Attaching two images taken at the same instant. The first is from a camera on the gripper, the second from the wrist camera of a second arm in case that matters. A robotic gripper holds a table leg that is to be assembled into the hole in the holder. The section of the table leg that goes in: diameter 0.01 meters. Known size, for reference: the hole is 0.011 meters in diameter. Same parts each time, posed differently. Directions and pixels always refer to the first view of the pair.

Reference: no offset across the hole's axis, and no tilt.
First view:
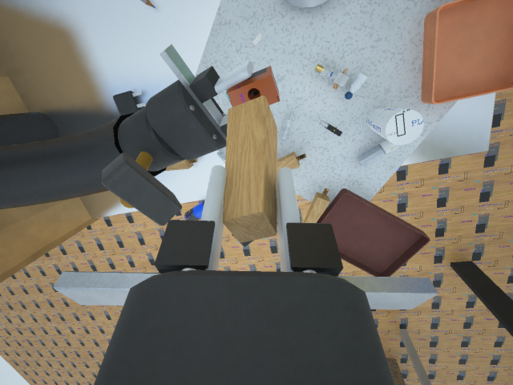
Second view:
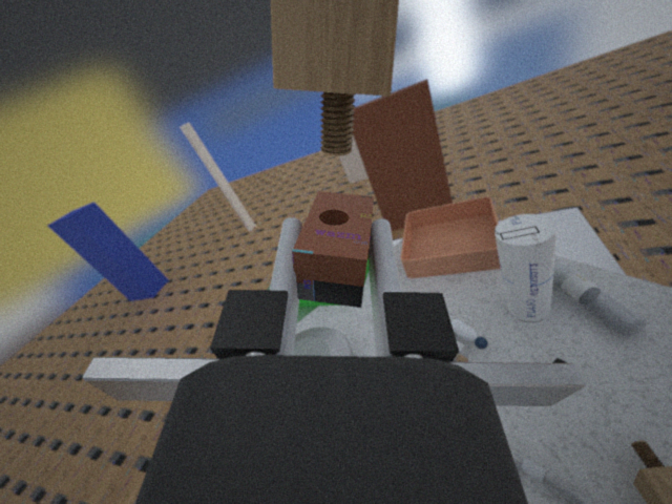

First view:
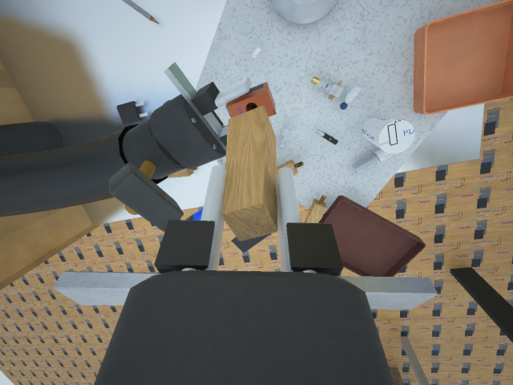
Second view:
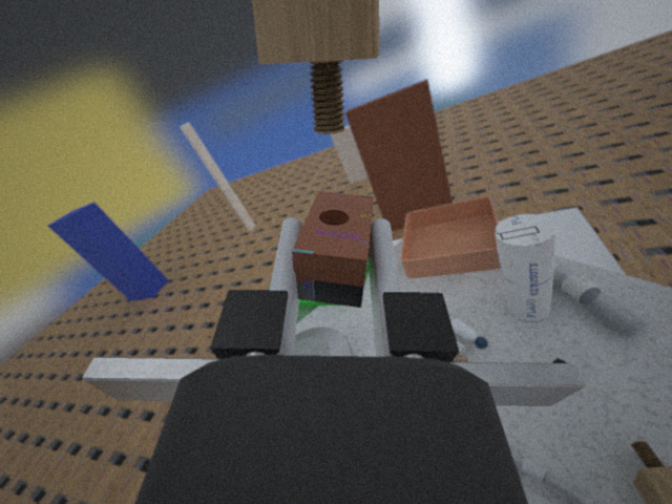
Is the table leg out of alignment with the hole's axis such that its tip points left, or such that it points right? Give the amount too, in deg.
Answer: 0°
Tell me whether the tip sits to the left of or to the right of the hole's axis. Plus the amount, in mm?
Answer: Right, 1.4 mm
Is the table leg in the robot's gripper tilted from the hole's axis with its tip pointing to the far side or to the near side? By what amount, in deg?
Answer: Far side, 5°
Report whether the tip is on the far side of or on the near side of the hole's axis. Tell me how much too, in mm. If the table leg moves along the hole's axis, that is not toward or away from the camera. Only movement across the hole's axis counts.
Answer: Near side, 3.6 mm
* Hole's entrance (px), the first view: [251, 108]
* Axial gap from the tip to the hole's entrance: 29.2 mm
